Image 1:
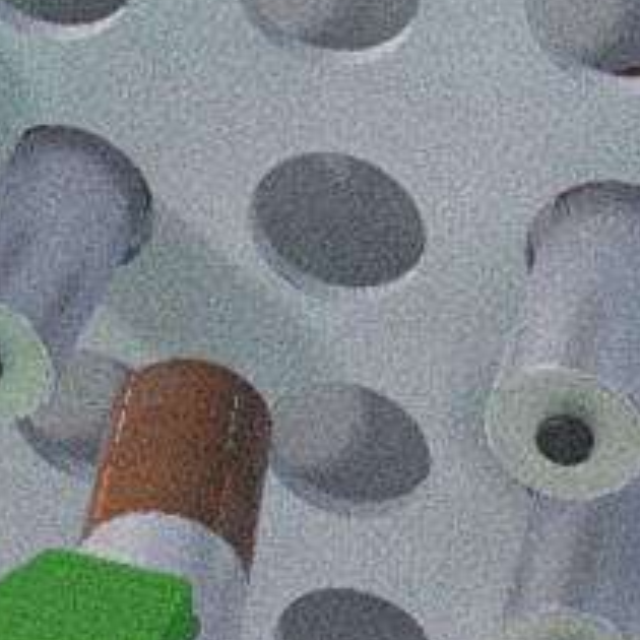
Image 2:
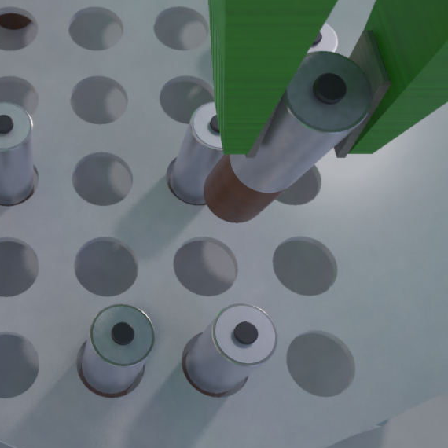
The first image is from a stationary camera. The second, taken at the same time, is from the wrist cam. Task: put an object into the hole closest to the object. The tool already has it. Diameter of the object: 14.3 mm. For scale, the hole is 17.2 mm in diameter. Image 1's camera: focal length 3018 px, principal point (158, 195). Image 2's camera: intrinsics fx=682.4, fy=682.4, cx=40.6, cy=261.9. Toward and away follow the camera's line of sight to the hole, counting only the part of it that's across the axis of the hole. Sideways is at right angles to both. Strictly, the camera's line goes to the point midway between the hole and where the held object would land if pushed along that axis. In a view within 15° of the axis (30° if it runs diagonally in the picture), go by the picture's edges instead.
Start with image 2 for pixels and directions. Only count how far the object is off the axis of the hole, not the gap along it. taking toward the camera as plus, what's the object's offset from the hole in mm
-4.4 mm
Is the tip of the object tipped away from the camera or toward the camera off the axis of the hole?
away
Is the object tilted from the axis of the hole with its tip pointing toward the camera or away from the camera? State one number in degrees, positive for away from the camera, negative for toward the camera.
7
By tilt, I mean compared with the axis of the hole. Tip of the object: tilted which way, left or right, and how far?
6° to the left
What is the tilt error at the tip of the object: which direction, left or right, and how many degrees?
Left, 6°
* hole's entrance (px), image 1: (336, 229)
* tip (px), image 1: (191, 422)
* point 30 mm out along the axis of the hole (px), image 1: (253, 421)
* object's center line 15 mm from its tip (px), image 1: (169, 532)
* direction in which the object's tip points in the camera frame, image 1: [0.13, -0.54, 0.83]
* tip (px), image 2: (234, 193)
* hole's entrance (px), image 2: (205, 265)
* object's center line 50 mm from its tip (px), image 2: (327, 90)
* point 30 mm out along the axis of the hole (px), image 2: (235, 216)
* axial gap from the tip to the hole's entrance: 31.2 mm
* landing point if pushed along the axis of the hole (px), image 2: (203, 247)
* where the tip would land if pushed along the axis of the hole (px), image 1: (282, 223)
